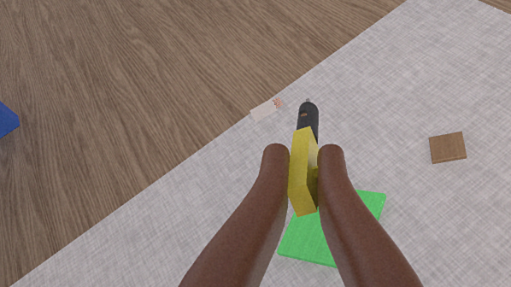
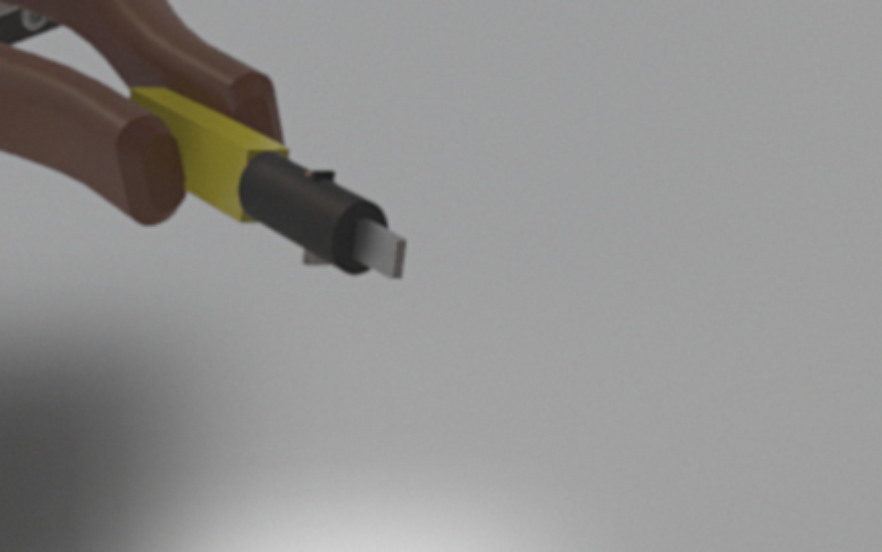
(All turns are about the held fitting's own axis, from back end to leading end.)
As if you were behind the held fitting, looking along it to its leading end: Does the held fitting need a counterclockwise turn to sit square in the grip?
No
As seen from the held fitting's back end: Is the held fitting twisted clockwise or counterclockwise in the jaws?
Counterclockwise
